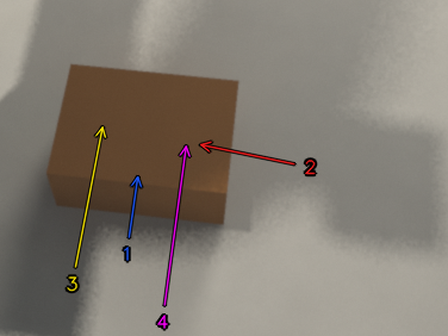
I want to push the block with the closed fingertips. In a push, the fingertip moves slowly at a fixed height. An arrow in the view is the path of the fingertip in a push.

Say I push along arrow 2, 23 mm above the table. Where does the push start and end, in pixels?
From [294, 164] to [201, 144]

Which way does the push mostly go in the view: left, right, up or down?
left

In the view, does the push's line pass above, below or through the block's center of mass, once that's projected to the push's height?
Through it

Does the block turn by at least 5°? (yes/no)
no
